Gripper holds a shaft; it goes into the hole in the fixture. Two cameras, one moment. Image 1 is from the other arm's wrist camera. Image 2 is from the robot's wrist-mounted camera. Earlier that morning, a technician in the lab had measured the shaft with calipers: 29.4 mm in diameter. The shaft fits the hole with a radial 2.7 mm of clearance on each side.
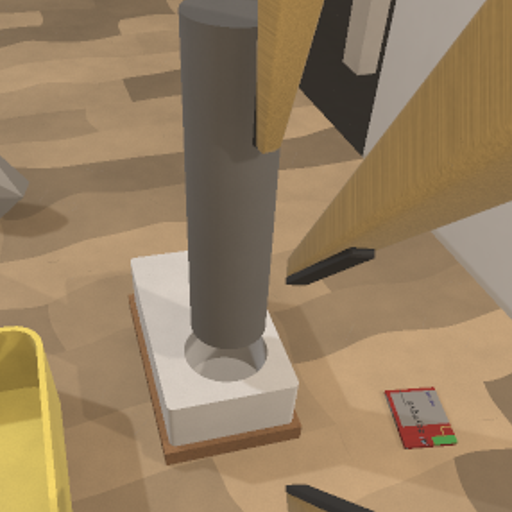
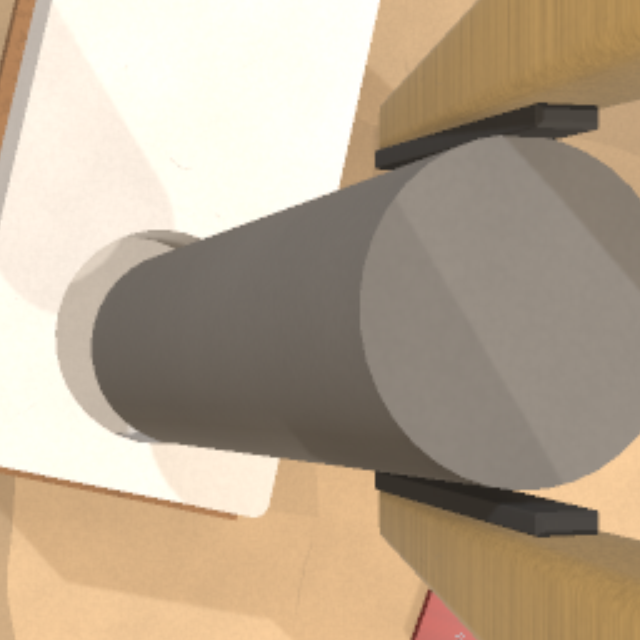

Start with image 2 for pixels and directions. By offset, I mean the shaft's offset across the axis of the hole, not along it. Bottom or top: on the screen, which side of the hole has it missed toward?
bottom

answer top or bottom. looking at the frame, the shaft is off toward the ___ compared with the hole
bottom

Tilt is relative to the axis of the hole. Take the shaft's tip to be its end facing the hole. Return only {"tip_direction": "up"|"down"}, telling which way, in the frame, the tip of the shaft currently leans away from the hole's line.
{"tip_direction": "down"}

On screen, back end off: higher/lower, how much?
Higher, 3°
